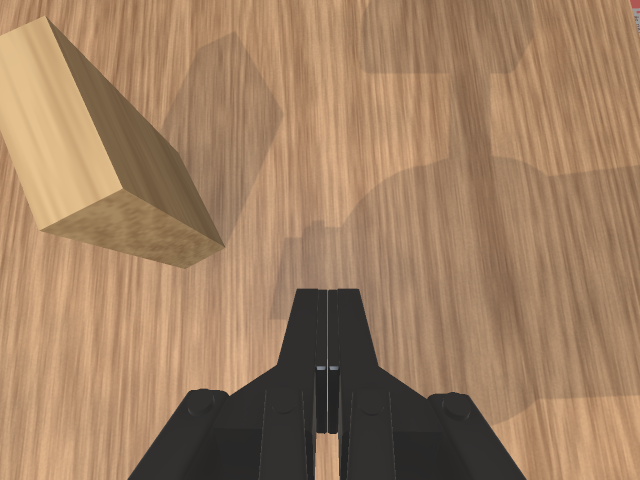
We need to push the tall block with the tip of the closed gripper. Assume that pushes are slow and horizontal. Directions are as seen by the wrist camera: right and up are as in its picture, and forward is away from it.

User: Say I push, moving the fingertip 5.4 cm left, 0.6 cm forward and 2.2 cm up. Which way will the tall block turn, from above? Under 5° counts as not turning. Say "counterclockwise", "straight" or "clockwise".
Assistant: clockwise
